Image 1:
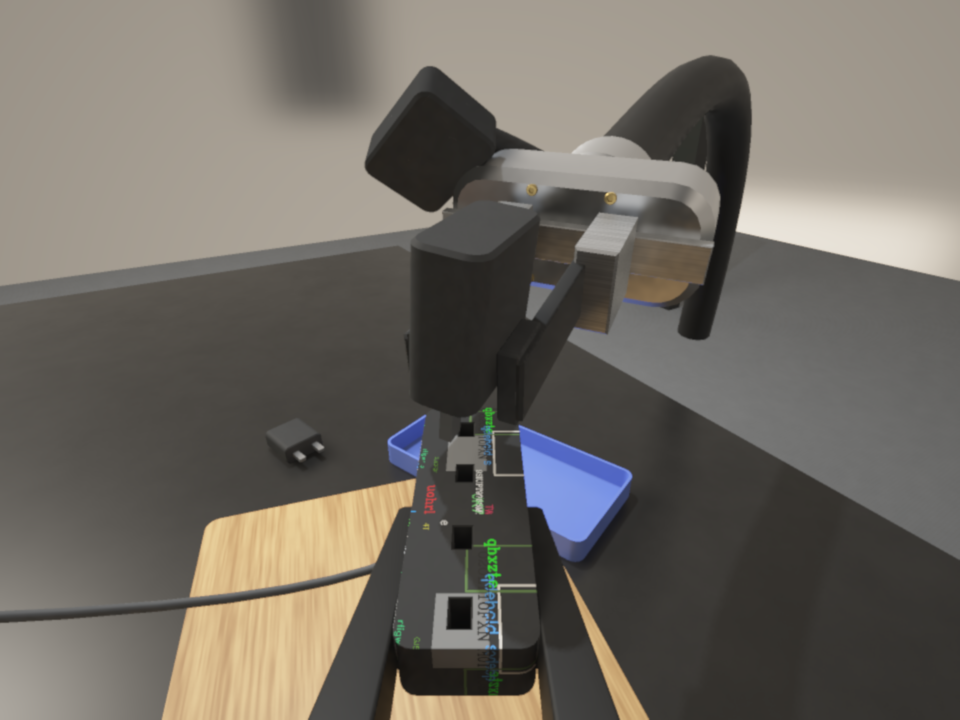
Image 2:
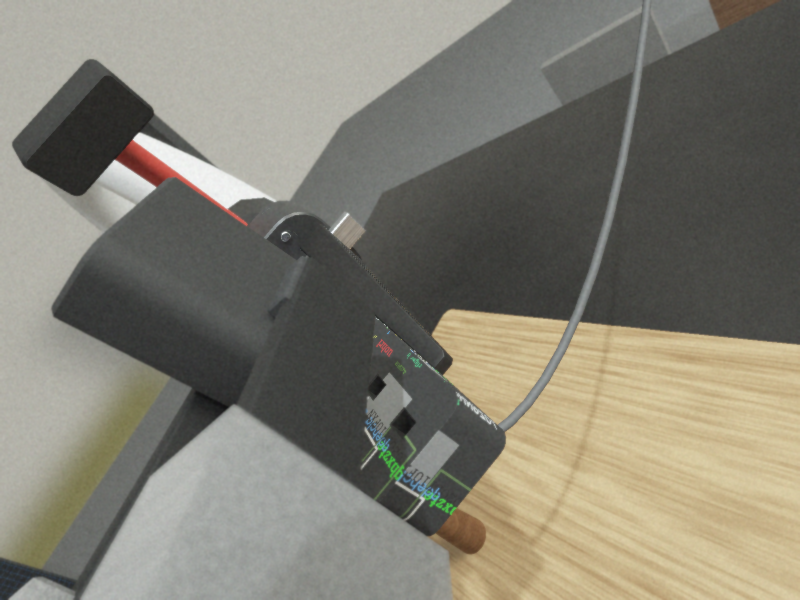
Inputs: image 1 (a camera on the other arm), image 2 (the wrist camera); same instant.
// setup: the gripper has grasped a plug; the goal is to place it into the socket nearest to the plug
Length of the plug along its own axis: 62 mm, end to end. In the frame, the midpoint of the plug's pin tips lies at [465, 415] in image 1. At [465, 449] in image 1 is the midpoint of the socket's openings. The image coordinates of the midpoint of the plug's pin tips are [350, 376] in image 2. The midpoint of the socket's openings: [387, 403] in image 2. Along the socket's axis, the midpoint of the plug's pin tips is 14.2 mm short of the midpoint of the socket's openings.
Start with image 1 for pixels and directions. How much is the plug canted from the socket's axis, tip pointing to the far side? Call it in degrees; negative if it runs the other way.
3
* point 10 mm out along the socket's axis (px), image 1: [465, 425]

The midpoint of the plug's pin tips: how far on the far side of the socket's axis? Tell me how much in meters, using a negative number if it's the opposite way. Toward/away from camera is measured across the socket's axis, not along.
0.0001
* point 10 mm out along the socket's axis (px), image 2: [362, 385]
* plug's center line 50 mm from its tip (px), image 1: [477, 269]
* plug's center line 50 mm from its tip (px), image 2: [172, 268]
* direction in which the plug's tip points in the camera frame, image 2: [0.74, 0.54, 0.39]
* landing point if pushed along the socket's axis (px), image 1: [465, 449]

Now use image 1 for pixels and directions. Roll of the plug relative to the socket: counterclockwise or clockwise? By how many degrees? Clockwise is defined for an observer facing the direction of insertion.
clockwise, 24 degrees

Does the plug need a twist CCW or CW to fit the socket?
It needs a 24° twist CCW.

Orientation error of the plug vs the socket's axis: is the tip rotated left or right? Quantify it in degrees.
left, 5 degrees
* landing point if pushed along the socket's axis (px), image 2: [388, 403]
